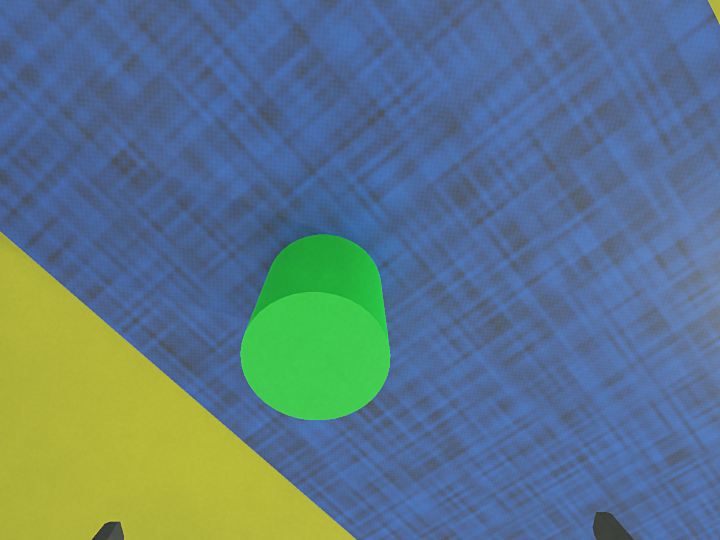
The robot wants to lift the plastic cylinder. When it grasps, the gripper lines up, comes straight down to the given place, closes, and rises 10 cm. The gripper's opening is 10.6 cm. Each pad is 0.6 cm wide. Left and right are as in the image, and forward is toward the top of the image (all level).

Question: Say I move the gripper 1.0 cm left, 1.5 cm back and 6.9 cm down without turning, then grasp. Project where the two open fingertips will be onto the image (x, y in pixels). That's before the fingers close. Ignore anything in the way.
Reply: [180, 396] and [475, 391]

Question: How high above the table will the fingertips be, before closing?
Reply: 3.3 cm

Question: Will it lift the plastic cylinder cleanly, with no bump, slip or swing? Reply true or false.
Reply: false

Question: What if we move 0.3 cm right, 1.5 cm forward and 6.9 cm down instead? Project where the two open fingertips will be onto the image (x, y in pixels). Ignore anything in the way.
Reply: [208, 321] and [521, 316]

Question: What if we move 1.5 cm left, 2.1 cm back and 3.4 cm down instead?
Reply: [133, 483] and [484, 476]

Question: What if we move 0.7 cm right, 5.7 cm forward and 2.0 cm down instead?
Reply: [148, 259] and [631, 252]
